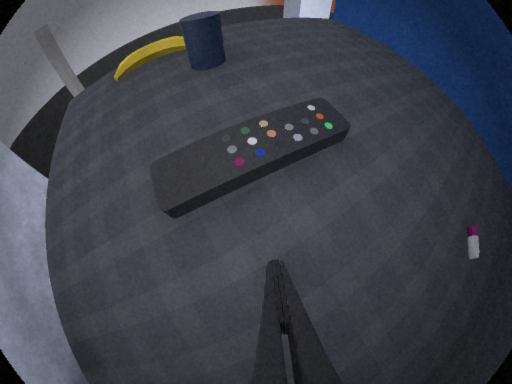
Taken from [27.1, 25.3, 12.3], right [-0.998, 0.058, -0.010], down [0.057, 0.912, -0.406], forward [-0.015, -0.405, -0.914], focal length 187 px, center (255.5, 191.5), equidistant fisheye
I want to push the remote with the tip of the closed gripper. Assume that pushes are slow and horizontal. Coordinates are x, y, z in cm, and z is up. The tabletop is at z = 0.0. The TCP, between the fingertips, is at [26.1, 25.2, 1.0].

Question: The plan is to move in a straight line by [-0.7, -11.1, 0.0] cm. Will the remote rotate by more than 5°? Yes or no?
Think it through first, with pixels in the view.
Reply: The push goes from [274, 266] to [269, 123].
In the view, it goes mostly up.
The center of mass is at [257, 146].
The push's line passes right of the center of mass.
Pushing up, right of the center of mass, turns it counterclockwise.
Answer: Yes

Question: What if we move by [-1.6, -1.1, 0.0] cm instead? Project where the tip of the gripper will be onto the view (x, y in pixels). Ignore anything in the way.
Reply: [298, 246]

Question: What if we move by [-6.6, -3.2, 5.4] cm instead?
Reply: [409, 169]

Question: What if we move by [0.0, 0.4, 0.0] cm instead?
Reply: [275, 274]
